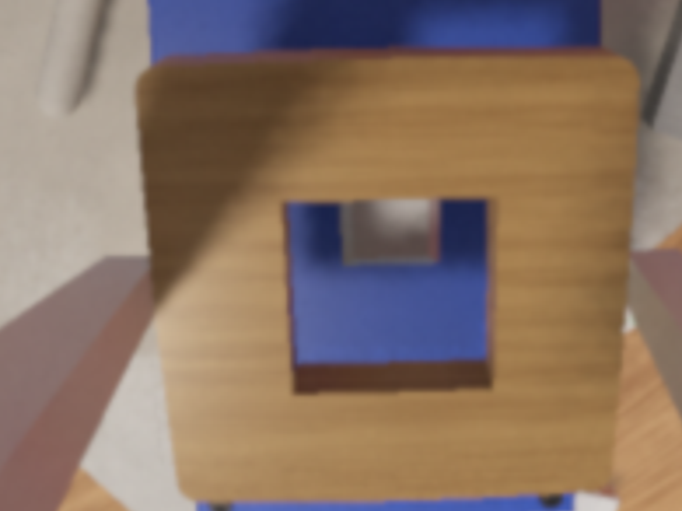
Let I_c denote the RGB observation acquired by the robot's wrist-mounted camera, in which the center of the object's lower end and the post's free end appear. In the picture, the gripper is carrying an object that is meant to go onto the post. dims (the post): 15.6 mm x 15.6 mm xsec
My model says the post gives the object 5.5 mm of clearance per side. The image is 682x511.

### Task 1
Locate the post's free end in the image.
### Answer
(390, 221)

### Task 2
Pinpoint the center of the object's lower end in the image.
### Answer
(389, 273)

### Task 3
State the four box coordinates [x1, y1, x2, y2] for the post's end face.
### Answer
[351, 183, 429, 258]

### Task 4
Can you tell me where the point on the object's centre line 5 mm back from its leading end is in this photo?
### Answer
(390, 286)

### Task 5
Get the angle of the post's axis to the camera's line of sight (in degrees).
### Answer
18

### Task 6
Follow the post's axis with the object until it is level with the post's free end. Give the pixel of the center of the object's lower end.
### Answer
(387, 224)
